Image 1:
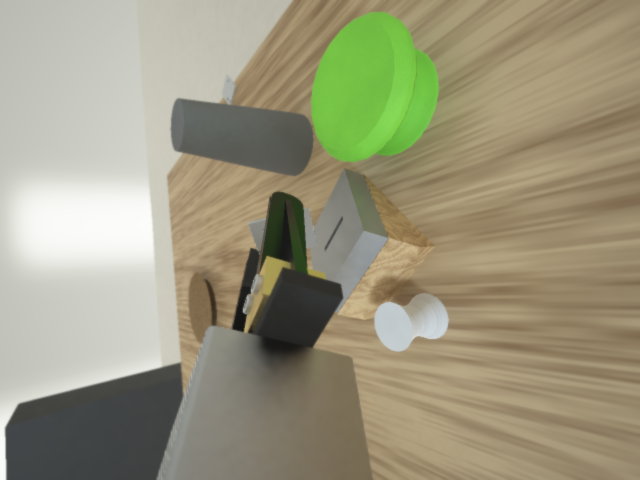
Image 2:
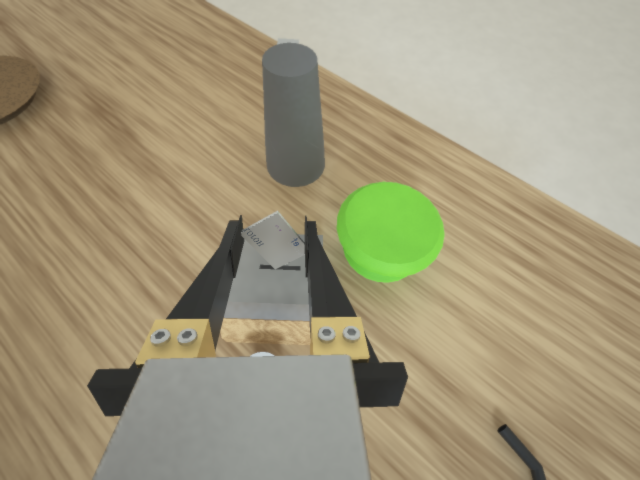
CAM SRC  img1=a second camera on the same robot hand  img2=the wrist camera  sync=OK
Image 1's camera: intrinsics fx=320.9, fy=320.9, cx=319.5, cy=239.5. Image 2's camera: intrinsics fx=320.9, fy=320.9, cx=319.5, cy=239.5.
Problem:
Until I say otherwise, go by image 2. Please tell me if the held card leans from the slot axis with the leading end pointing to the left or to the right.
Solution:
Right

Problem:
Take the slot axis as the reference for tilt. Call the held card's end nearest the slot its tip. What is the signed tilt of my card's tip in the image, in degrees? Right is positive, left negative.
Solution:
33°

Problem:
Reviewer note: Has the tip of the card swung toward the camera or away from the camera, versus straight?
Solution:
The tip has swung 3° away from the camera.

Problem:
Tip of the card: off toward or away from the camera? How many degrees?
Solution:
Away, 3°

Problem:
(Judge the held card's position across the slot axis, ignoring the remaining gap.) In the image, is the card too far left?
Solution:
No

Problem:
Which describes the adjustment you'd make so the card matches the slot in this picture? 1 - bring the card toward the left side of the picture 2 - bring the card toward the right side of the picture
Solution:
1

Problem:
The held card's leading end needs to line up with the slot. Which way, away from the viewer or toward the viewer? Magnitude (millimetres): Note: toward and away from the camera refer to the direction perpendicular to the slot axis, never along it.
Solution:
14.0 mm away

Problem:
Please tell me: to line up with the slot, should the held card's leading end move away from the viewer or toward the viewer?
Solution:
Away

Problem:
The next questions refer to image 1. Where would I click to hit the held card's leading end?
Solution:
(313, 227)

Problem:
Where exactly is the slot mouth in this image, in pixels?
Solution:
(333, 234)

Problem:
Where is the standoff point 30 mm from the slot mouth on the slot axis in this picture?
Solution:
(285, 220)

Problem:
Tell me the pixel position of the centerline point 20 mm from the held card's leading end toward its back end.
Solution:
(276, 236)

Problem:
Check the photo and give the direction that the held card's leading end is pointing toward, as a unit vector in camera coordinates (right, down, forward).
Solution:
[0.97, -0.24, 0.04]

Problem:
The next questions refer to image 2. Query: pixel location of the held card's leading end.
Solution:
(292, 259)

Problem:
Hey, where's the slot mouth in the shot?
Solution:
(280, 267)

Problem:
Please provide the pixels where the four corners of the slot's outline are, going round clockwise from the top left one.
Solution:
(260, 264), (300, 266), (300, 270), (259, 268)

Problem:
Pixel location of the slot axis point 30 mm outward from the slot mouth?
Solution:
(278, 228)

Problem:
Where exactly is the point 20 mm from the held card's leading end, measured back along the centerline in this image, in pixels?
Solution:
(272, 237)

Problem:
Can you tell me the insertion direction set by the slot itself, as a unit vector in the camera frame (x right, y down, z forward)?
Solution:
[-0.04, 0.80, 0.59]

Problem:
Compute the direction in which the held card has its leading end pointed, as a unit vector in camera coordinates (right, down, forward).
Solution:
[0.50, 0.63, 0.59]

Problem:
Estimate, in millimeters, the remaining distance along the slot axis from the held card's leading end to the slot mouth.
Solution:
17.7 mm

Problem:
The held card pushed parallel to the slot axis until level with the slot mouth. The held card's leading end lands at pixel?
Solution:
(293, 282)

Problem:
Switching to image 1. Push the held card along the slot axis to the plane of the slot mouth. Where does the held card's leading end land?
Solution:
(343, 235)

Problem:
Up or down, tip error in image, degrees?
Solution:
Up 30°

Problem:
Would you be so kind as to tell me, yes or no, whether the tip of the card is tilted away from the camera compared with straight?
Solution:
No

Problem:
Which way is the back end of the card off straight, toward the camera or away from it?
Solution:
Away from the camera, by 14°.
